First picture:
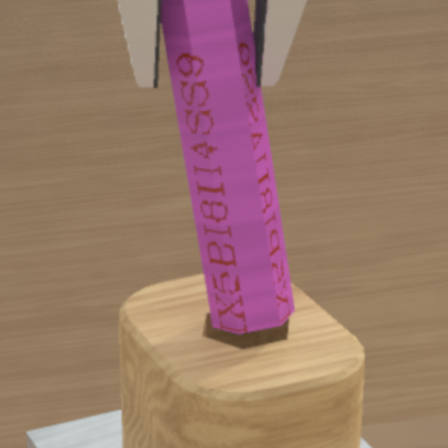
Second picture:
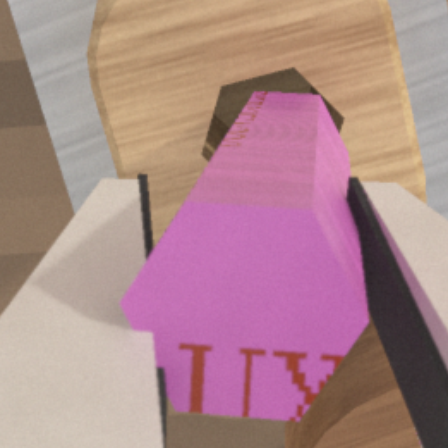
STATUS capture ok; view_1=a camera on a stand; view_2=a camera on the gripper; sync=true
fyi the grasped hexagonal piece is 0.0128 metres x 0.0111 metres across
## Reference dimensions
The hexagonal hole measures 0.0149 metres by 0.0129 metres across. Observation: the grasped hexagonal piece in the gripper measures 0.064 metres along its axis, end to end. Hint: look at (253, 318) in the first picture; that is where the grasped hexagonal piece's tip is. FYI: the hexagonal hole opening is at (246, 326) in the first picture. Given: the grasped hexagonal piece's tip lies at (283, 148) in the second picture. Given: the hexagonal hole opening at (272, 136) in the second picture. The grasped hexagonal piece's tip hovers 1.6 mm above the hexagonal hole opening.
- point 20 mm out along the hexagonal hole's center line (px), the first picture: (247, 206)
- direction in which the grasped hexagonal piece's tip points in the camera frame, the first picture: [0.17, 0.94, 0.30]
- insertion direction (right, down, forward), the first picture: [0.02, 0.89, 0.46]
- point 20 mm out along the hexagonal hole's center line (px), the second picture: (292, 207)
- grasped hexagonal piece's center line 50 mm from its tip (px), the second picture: (257, 255)
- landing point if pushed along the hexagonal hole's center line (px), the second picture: (282, 143)
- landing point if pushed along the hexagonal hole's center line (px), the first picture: (253, 328)
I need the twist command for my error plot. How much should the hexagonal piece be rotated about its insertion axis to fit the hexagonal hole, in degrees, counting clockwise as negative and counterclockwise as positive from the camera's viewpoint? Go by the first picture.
17°
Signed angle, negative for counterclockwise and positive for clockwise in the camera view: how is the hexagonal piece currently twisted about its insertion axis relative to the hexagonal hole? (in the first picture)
17°
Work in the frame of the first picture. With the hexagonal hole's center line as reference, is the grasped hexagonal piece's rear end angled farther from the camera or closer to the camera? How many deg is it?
farther, 9°
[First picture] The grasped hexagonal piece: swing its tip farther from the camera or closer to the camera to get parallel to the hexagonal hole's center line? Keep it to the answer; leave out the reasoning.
farther
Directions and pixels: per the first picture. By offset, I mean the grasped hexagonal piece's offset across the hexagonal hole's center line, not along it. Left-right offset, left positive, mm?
-1.1 mm
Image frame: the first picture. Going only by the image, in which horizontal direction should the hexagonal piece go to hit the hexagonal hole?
Leftward
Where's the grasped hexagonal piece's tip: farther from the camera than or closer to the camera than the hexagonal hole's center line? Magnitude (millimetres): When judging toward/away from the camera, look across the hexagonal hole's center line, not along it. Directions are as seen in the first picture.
closer, 0.5 mm
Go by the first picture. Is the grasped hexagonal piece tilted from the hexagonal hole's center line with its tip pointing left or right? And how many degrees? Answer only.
right, 9°
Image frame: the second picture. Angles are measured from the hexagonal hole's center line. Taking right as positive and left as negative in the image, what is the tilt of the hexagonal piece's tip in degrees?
4°
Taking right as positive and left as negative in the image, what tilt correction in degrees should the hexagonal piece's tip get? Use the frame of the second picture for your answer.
-4°
